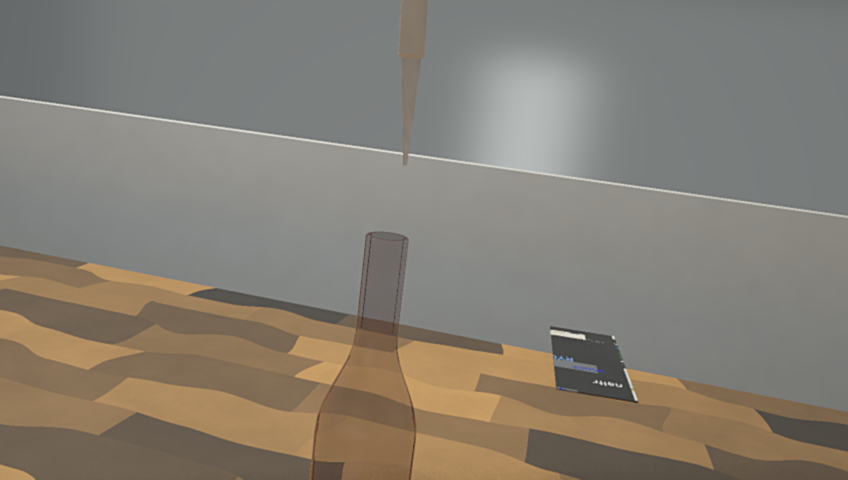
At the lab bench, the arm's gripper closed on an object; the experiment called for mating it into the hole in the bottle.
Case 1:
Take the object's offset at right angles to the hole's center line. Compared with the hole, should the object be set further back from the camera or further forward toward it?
Further back
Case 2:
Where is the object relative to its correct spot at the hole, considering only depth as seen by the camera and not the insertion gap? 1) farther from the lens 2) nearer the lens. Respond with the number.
2
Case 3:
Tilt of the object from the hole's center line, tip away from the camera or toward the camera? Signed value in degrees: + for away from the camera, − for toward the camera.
-2
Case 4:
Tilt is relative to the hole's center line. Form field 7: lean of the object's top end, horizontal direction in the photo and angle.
Left, 3°
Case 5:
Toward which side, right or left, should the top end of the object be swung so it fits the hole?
right
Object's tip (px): (405, 165)
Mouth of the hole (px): (387, 236)
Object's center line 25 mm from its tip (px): (409, 90)
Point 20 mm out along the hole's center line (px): (393, 180)
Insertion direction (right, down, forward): [-0.12, 0.97, 0.20]
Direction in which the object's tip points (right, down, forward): [-0.06, 0.98, 0.18]
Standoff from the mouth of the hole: 26 mm
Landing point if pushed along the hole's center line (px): (396, 239)
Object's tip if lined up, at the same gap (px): (395, 163)
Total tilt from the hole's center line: 4°
